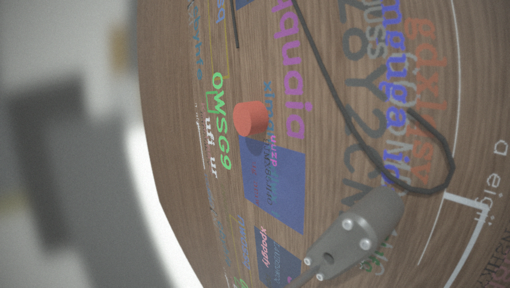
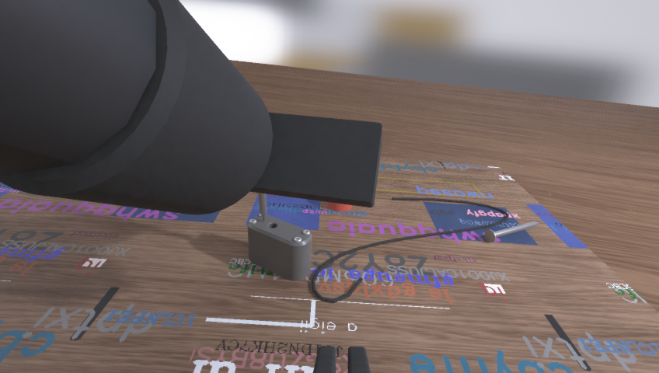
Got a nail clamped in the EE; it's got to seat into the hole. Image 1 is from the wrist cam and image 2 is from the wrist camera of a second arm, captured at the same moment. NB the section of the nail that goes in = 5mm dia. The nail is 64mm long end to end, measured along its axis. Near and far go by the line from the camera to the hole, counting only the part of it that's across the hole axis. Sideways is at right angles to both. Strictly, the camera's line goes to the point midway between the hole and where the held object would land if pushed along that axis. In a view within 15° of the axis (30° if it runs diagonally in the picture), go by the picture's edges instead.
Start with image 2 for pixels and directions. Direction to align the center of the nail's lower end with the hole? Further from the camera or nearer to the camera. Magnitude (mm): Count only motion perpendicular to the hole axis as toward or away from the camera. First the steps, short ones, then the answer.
Image 2: tip at (263, 221), hole at (272, 225)
Image 1: tip at (320, 264), hole at (328, 258)
Let g be the gap along the axis, d the offset away from image 2's camera, and s the offset to the right in image 2
s ≈ -6.1 mm
In image 2 it looks 2.8 mm out along the axis: 0.84 g + 0.54 d + 0.01 s = 2.8
In image 1 it looks -0.2 mm across the axis (down is positive): -0.79 d - 0.61 s = -0.2
Solving: g = 0.2 mm, d = 5.0 mm
Answer: Nearer, 5.0 mm
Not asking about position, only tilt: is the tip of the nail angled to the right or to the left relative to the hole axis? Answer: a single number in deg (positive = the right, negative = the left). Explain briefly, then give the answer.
Tip at (263, 221)
20 mm back along its center line: (262, 196)
If it were straight, that would be at (263, 196)
The difference has a component of 1.4 px to the left
At about 1.51 px/mm, that's 1.4 / 1.51 = 0.9 mm
Its rear end leans asin(0.9 / 20) = 3° that way, so its tip points to the right
Answer: 3
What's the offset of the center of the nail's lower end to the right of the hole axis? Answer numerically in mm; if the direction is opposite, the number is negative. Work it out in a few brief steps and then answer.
Tip at (263, 221), hole at (272, 225)
Gap along the axis ≈ 0.2 mm
Pushed straight in, it lands at (263, 221)
Its miss has a component of 8.9 px to the left
Scale that way ≈ 1.46 px/mm
Offset = 8.9 / 1.46 = 6.1 mm
Answer: -6.1
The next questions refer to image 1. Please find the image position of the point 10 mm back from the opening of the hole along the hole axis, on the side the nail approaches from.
(312, 270)
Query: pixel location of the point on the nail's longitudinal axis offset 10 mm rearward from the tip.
(305, 277)
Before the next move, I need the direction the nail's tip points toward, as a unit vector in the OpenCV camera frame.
[0.79, -0.26, 0.55]
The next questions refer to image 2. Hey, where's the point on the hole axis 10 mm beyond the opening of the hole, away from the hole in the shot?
(272, 212)
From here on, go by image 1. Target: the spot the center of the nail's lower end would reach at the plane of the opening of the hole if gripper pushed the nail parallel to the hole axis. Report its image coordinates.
(320, 264)
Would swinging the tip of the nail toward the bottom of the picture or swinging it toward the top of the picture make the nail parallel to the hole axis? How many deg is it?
Down, 3°
